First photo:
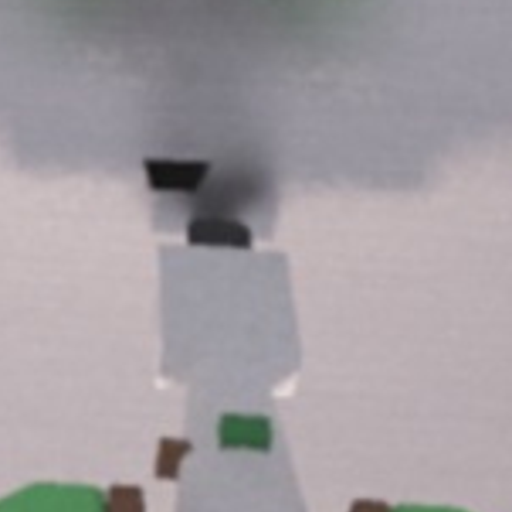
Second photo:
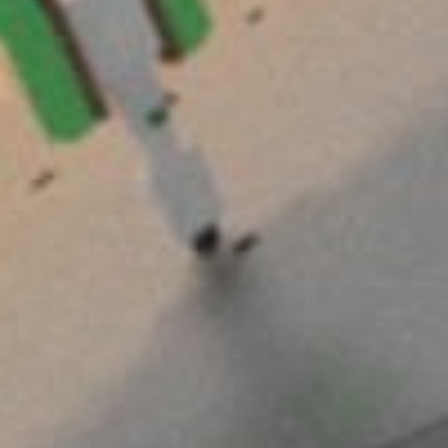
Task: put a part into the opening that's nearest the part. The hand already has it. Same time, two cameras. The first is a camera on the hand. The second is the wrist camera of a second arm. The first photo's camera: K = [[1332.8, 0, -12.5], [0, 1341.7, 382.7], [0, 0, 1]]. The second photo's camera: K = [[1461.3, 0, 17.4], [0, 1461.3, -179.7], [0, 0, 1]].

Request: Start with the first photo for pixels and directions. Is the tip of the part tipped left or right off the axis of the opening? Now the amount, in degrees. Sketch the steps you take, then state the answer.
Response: Tip at (214, 227)
20 mm back along its center line: (231, 410)
If it were straight, that would be at (231, 410)
The difference has a component of 0.0 px right
At about 14.49 px/mm, that's 0.0 / 14.49 = 0.0 mm
Its tail end leans asin(0.0 / 20) = 0° that way
Answer: 0 deg
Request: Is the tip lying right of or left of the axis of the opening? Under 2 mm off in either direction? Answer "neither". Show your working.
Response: Tip at (214, 227), opening at (174, 175)
Gap along the axis ≈ 0.2 mm
Pushed straight in, it lands at (214, 226)
Its miss has a component of 35.4 px right
Scale that way ≈ 12.77 px/mm
Offset = 35.4 / 12.77 = 2.8 mm
Answer: right
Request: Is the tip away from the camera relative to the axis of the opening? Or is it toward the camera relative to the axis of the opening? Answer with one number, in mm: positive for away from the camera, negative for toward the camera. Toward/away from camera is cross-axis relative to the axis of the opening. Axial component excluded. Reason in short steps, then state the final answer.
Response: The first photo: tip at (214, 227), opening at (174, 175)
The second photo: tip at (207, 251), opening at (245, 244)
Let g be the gap along the axis, d the offset away from the first photo's camera, and s the offset to the right in the first photo
s ≈ 2.8 mm
In the first photo it looks 4.4 mm out along the axis: 0.6 g + 0.8 d - 0.02 s = 4.4
In the second photo it looks 1.2 mm out along the axis: 0.86 g + 0.37 d - 0.34 s = 1.2
Solving: g = 0.2 mm, d = 5.5 mm
Answer: 5.5
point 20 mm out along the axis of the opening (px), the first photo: (186, 356)
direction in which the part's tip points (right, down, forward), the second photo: [0.40, 0.89, 0.21]
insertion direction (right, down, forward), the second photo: [0.40, 0.89, 0.21]
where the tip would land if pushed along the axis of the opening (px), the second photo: (208, 252)
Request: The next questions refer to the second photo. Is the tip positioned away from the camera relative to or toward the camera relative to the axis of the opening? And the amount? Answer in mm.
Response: away, 2.2 mm
